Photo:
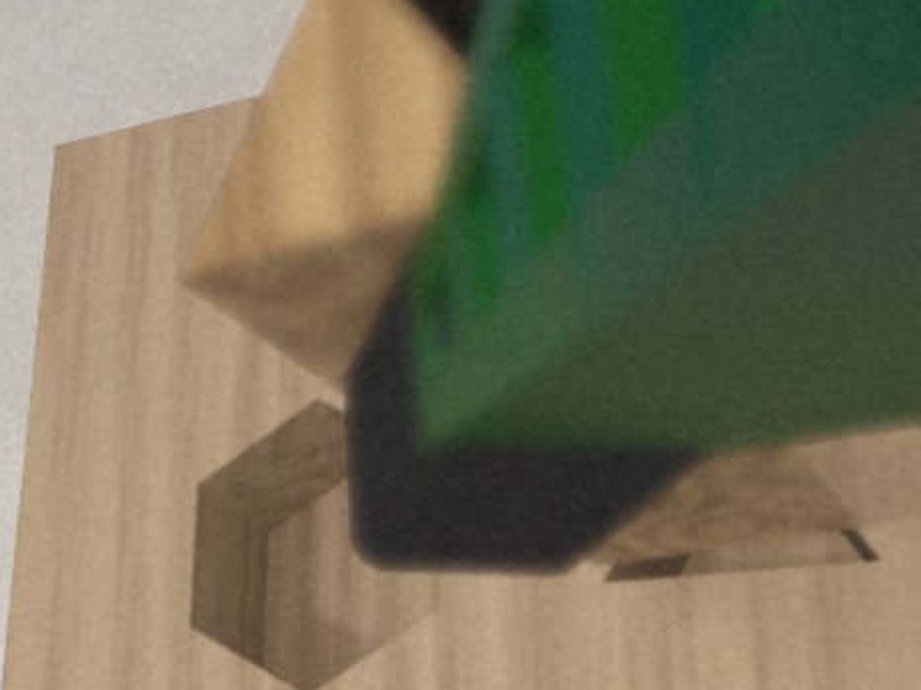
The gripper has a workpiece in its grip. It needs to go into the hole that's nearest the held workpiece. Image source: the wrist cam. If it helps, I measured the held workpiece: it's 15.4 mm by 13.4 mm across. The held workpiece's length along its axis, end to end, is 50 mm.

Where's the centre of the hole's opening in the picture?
[730, 499]
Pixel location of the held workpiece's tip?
[717, 479]
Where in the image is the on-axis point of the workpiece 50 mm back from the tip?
[343, 117]
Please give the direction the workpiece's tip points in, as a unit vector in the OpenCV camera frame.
[0.55, 0.31, 0.77]
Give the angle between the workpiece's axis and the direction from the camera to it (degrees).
22 deg
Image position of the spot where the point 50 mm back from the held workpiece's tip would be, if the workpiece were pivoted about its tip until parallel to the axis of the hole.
[425, 35]
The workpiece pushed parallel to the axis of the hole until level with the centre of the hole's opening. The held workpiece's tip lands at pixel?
[732, 501]
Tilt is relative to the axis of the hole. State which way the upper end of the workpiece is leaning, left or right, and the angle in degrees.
Left, 4 degrees
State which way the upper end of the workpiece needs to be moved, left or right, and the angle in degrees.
Right, 4 degrees
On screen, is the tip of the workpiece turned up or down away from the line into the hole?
up
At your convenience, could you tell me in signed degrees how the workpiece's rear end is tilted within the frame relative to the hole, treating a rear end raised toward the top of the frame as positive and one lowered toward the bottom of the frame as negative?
-3°
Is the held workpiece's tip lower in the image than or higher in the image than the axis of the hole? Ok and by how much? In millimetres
lower, 0.1 mm
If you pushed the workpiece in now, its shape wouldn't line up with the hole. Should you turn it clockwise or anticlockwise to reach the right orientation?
Turn it clockwise.
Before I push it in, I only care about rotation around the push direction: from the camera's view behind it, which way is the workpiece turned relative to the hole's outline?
Counterclockwise
